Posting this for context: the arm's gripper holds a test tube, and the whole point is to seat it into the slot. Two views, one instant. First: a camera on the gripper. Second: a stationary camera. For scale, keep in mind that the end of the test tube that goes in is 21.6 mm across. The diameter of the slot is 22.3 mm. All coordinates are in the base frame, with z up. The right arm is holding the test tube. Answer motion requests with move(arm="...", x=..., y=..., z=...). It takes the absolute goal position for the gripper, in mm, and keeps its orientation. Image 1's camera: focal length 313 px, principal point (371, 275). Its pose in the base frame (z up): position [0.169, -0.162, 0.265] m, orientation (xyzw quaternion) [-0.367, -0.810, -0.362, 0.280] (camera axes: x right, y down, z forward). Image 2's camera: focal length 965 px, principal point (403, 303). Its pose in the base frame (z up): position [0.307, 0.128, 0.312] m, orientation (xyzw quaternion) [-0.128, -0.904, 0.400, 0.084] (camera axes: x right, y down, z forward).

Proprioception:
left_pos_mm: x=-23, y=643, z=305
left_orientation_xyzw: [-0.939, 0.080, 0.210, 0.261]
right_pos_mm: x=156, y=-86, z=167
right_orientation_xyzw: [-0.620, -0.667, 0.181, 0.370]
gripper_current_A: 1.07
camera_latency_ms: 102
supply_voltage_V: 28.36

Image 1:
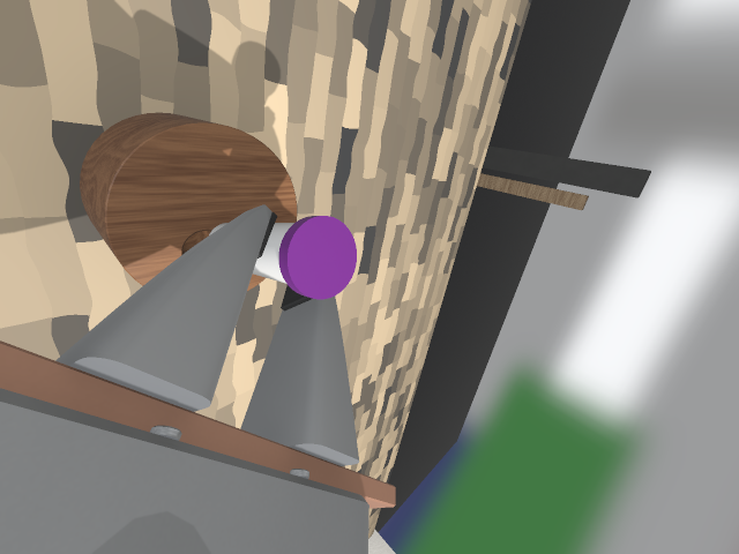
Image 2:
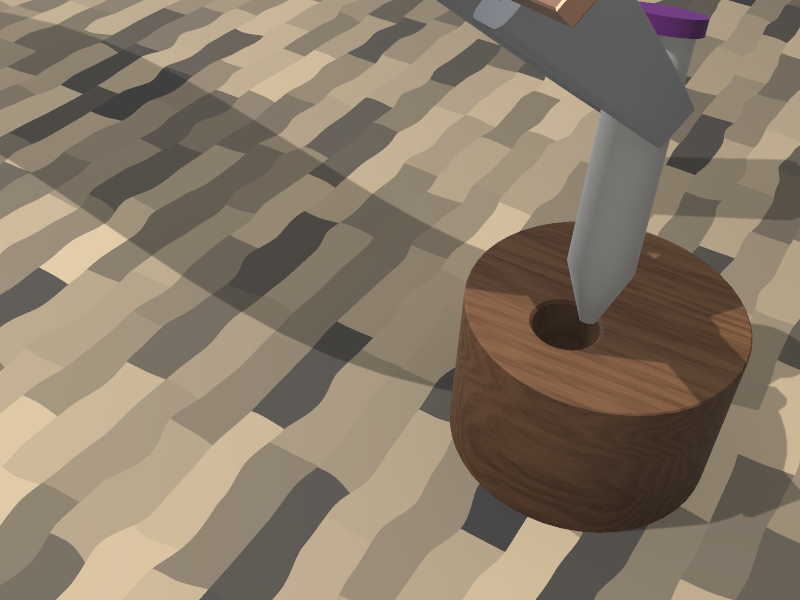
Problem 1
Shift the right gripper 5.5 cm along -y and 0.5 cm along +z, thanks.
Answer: move(arm="right", x=156, y=-141, z=172)
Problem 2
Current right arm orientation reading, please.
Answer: [-0.620, -0.667, 0.181, 0.370]
